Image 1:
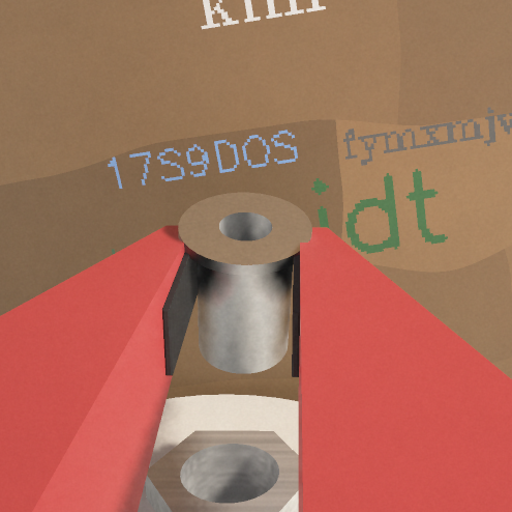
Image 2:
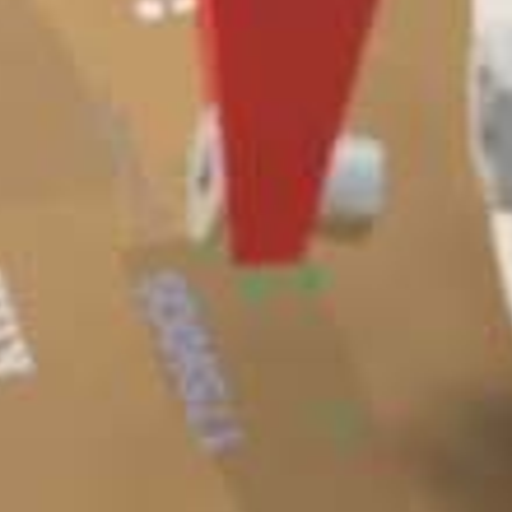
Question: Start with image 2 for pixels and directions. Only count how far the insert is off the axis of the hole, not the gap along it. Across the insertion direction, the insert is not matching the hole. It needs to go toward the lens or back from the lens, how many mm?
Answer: Toward the lens, 12 mm.
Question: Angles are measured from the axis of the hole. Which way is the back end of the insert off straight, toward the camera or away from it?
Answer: Toward the camera, by 9°.
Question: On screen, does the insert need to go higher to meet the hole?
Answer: Yes
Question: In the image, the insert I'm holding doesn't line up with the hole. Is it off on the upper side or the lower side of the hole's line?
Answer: lower
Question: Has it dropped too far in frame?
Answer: Yes
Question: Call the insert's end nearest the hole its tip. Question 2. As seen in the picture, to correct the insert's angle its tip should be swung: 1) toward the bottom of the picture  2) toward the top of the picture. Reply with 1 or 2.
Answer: 2
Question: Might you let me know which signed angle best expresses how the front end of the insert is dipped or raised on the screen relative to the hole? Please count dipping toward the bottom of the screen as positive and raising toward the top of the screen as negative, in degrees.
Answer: +12°
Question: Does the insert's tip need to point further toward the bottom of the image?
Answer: No
